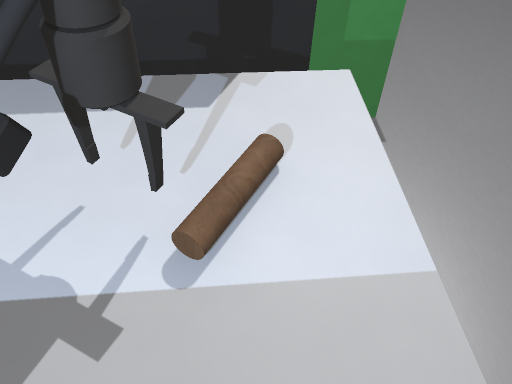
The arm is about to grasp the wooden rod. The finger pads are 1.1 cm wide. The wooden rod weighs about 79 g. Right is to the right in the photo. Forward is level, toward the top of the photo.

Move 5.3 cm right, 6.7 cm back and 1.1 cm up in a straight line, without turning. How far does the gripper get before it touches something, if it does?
All the way
